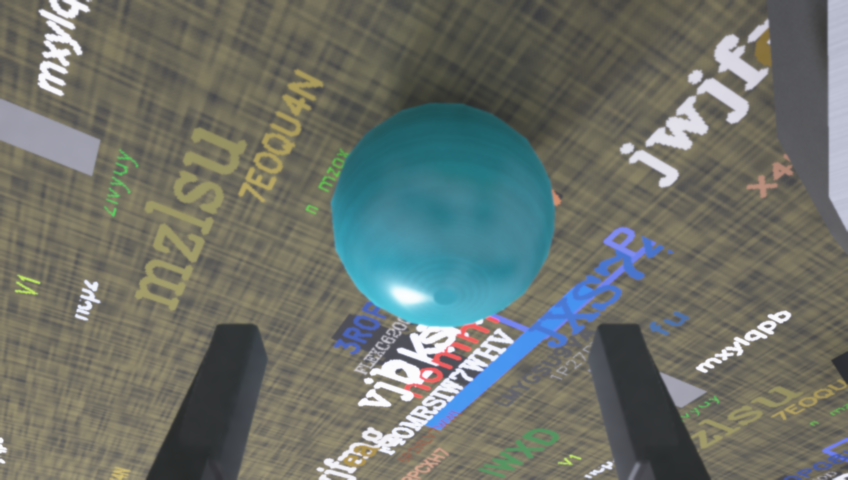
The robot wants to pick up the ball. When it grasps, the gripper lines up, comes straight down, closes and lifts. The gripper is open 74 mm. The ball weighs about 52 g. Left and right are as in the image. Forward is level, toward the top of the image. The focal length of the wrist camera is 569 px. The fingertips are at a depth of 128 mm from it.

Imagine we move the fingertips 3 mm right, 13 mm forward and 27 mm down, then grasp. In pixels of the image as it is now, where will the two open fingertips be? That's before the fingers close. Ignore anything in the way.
(287, 221) and (589, 220)

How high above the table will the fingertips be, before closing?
30 mm

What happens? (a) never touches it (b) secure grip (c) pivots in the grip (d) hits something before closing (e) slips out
b

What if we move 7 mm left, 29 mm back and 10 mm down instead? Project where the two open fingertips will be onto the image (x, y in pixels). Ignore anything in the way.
(267, 378) and (538, 378)

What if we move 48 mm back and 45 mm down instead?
(318, 326) and (535, 326)

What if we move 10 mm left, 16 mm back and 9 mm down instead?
(242, 352) and (530, 351)

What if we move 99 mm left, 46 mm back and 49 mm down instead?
(32, 312) and (246, 312)
